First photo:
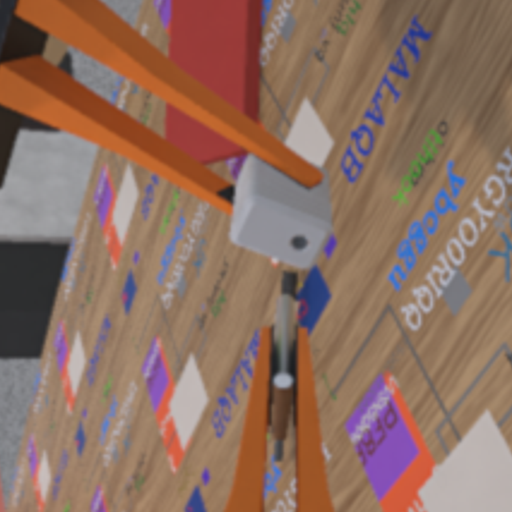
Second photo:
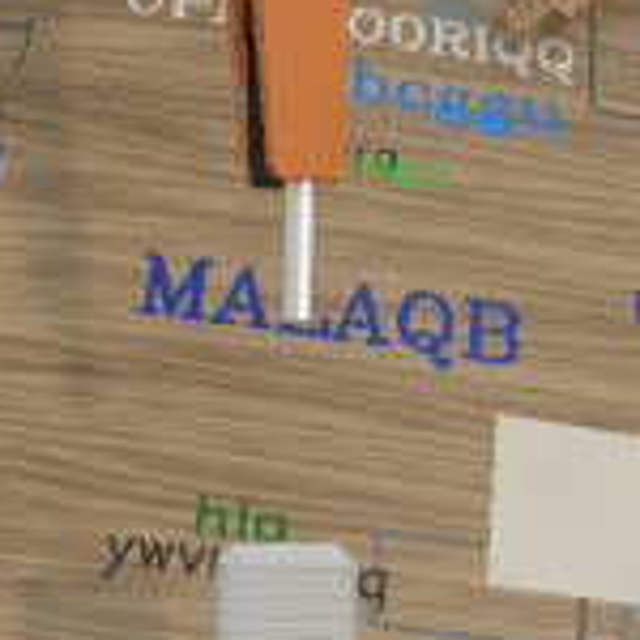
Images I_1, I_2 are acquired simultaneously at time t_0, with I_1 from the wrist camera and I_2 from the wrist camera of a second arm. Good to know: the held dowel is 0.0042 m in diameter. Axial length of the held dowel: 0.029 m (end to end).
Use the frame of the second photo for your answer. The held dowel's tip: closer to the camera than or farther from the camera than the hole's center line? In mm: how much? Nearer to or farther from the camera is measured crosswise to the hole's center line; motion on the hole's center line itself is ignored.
closer, 3.0 mm
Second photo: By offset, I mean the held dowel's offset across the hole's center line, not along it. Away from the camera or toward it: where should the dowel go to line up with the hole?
Away from it
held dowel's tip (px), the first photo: (285, 301)
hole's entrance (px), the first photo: (299, 243)
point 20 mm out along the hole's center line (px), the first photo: (299, 286)
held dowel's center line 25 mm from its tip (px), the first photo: (283, 369)
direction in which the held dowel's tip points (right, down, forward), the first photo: [0.04, -0.59, 0.81]
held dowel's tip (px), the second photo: (300, 323)
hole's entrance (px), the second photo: (285, 542)
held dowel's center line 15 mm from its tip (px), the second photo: (301, 198)
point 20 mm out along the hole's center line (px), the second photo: (288, 376)
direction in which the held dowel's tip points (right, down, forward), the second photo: [-0.01, 1.00, 0.07]
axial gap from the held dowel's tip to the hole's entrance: 26.1 mm
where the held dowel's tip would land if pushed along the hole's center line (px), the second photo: (296, 543)
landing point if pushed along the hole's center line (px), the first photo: (286, 243)
